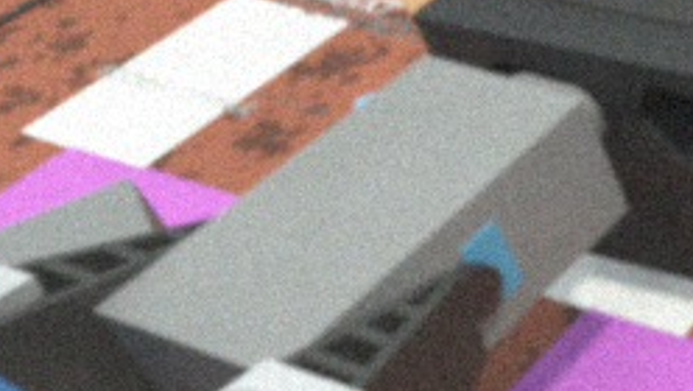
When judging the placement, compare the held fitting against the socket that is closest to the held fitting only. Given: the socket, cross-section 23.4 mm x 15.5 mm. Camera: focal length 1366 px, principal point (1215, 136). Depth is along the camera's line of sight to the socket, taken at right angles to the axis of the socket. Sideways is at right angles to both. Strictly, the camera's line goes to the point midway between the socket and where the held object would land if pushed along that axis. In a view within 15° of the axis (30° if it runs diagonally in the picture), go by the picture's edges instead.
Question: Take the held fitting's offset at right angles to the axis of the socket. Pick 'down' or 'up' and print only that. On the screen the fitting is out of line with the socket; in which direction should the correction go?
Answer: up
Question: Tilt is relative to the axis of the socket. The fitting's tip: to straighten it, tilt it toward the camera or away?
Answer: Away, by 2°.
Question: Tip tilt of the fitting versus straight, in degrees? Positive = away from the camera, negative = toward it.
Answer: -2°
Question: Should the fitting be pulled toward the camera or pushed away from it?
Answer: pushed
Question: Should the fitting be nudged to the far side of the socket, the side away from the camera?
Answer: Yes
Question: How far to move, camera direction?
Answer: 3.9 mm away from the camera.
